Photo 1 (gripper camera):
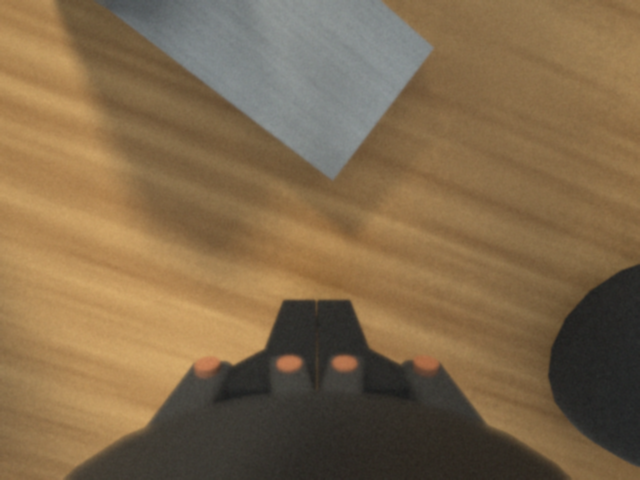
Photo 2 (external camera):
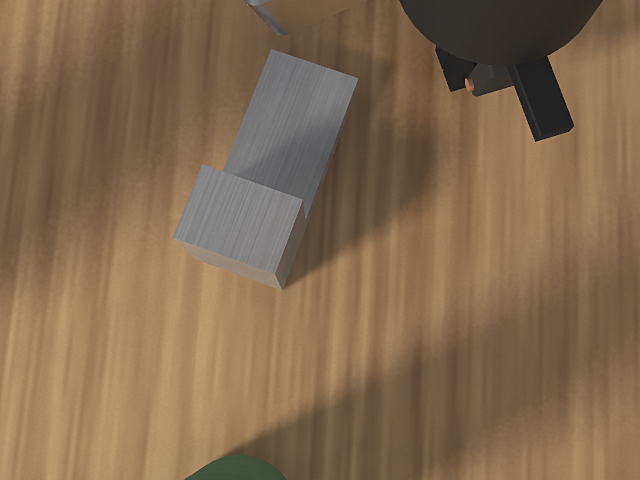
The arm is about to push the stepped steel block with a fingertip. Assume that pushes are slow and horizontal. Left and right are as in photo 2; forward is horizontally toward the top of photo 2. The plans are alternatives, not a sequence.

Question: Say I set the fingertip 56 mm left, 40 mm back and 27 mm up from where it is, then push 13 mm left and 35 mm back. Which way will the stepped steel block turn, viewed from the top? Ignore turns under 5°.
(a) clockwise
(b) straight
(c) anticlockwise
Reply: a

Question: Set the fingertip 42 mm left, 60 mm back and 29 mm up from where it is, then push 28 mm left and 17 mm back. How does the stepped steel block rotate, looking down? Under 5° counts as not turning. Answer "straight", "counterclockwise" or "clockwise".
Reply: clockwise

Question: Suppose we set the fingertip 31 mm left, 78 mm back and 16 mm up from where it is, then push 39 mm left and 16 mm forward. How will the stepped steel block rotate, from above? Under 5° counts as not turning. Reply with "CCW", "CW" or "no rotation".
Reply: CW

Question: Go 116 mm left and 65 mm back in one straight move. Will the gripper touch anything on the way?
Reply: Yes.

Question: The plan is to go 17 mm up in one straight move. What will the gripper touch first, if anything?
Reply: Nothing

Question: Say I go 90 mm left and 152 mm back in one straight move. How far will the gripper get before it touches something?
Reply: About 88 mm
